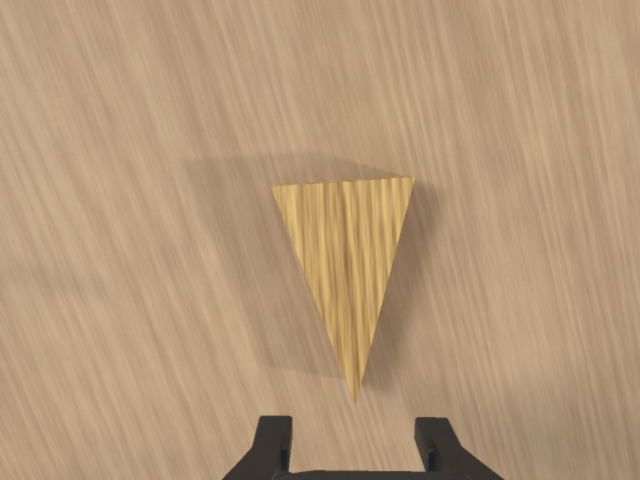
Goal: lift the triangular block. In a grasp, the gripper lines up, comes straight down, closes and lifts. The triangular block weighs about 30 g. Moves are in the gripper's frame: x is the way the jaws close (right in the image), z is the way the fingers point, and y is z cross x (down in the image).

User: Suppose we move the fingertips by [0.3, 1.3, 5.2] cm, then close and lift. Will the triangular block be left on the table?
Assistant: No

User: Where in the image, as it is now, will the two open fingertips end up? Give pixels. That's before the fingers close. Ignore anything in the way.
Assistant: [306, 385] and [394, 386]
